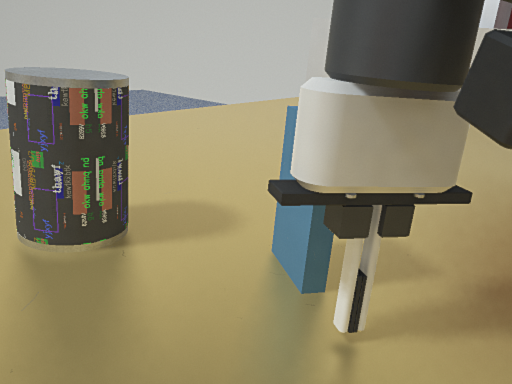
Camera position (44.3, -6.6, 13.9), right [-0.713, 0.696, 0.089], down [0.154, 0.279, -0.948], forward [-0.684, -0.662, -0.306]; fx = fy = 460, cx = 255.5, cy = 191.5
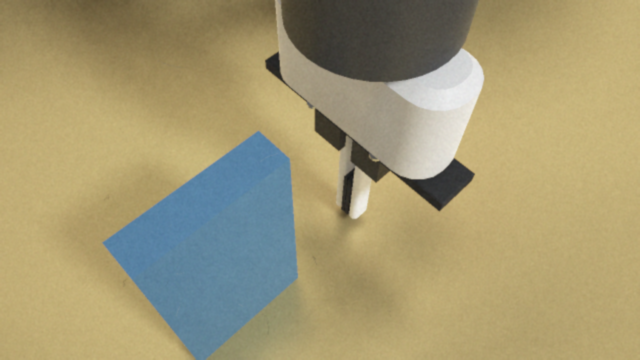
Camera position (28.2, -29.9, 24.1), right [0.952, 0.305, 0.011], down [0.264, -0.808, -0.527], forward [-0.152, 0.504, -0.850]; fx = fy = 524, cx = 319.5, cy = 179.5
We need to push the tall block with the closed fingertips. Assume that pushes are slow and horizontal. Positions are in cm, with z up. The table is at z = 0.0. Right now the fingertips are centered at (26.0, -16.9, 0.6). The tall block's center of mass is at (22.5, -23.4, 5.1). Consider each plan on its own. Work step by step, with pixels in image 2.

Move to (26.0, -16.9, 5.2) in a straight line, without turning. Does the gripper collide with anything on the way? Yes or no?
Path of the gripper's tip: (351, 206) to (357, 155)
Height above the table: 0.6 cm to 5.2 cm
Nothing is in the way.
Answer: No

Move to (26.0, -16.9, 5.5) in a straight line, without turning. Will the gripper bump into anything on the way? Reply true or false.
Path of the gripper's tip: (351, 206) to (357, 151)
Height above the table: 0.6 cm to 5.5 cm
Nothing is in the way.
Answer: false

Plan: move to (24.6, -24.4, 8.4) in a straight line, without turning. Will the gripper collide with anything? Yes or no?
Path of the gripper's tip: (351, 206) to (259, 270)
Height above the table: 0.6 cm to 8.4 cm
After 5.5 cm, a finger hits the tall block at (288, 159).
Answer: Yes

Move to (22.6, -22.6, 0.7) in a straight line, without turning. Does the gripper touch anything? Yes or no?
Path of the gripper's tip: (351, 206) to (247, 286)
Height above the table: 0.6 cm to 0.7 cm
After 3.1 cm, the body of the gripper hits the tall block at (261, 159).
Answer: Yes
